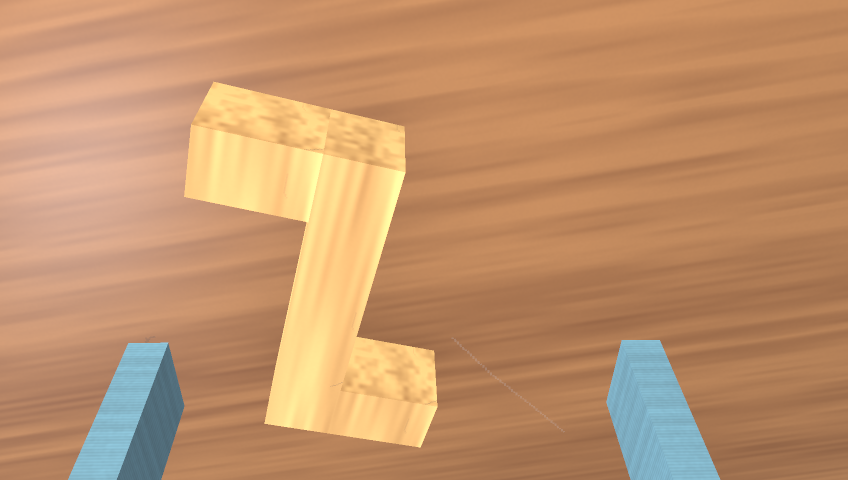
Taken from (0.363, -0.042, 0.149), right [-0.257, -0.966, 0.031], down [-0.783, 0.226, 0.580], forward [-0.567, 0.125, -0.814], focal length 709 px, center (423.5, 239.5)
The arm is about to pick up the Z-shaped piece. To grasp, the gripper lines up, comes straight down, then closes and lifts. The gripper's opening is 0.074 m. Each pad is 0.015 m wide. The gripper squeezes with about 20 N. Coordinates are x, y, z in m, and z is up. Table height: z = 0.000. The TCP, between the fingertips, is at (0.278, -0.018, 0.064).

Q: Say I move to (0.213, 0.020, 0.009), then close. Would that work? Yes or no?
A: No

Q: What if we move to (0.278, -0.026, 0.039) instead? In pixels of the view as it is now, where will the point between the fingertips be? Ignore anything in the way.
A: (437, 272)

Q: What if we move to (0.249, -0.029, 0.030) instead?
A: (480, 339)

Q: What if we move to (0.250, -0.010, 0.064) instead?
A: (397, 478)
